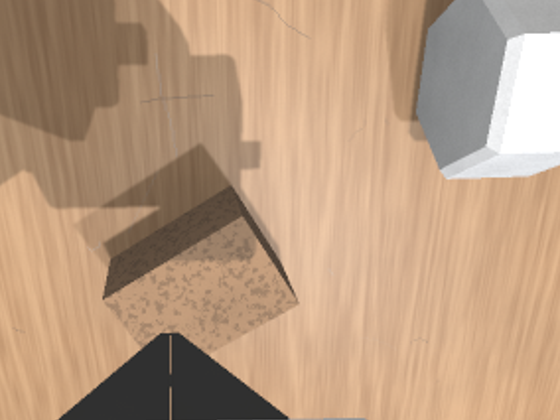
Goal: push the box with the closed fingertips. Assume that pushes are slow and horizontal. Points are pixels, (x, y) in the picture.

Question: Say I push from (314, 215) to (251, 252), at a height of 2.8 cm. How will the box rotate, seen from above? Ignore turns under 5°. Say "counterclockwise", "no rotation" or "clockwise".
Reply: no rotation
